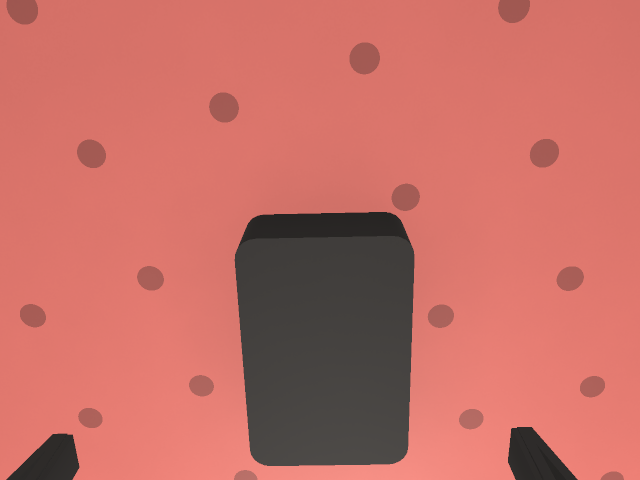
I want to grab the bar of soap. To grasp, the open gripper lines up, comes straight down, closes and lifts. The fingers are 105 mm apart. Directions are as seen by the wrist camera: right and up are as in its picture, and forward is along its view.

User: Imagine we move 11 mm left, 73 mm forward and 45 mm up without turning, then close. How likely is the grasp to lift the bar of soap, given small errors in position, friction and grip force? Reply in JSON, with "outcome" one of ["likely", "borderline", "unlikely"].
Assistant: {"outcome": "likely"}

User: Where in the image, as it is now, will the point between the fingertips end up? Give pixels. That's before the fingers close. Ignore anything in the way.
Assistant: (271, 253)

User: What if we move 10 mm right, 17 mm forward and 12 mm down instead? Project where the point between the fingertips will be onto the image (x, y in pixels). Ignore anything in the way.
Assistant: (330, 470)

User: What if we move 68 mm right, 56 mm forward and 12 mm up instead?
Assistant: (498, 352)
